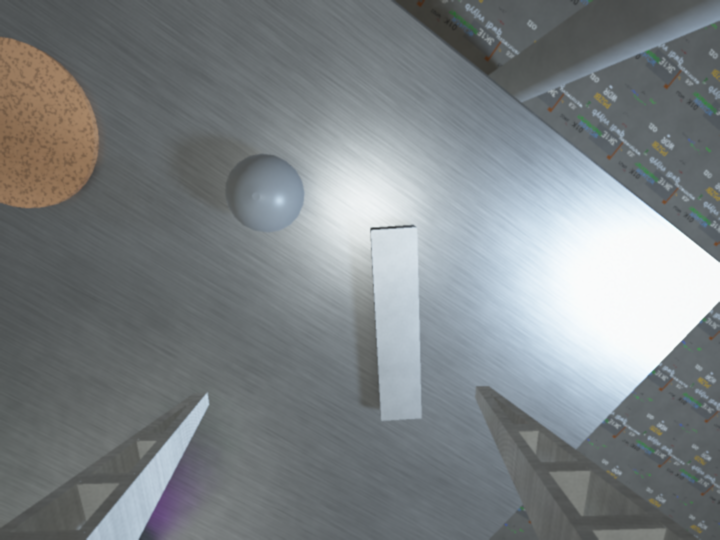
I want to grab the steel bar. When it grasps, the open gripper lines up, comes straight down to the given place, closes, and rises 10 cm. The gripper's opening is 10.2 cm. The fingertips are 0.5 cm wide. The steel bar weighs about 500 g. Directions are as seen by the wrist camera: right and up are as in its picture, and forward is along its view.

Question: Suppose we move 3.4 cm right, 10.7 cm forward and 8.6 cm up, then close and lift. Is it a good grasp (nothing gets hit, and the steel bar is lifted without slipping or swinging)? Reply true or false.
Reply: false
